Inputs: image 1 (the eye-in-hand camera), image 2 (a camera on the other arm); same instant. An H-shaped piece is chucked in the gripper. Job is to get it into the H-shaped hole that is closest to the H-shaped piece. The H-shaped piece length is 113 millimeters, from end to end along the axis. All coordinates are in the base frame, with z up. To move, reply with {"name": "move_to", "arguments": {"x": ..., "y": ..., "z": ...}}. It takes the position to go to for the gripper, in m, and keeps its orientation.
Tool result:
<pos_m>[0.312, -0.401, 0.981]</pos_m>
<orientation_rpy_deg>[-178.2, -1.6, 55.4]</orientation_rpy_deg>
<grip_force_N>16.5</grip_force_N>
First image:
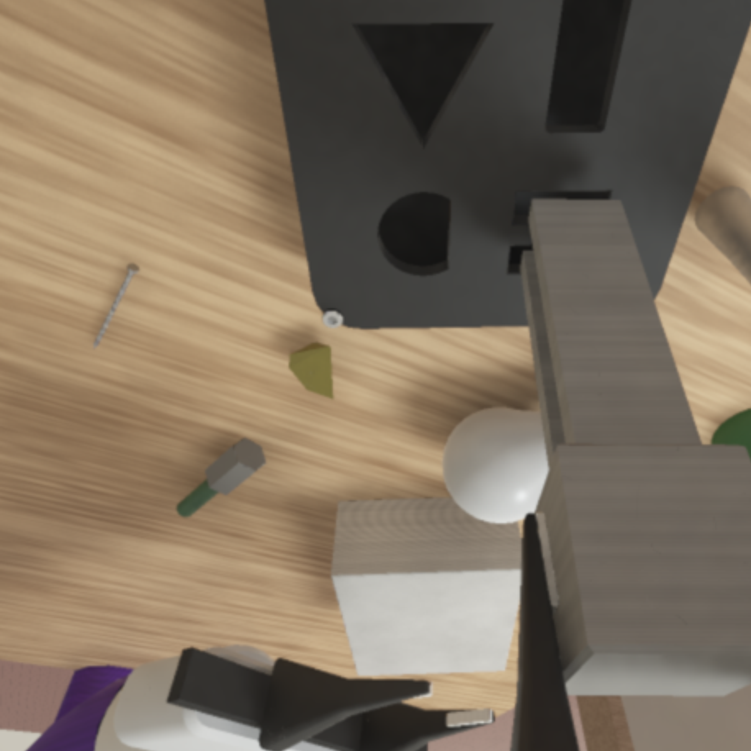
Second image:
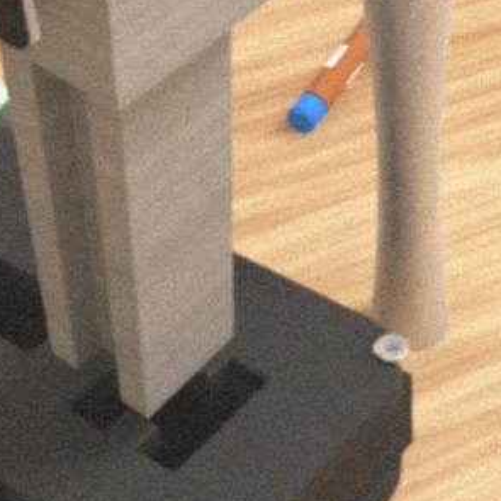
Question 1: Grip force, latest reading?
16.5 N
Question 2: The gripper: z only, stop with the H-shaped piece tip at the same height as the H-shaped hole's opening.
{"name": "move_to", "arguments": {"x": 0.312, "y": -0.401, "z": 0.971}}
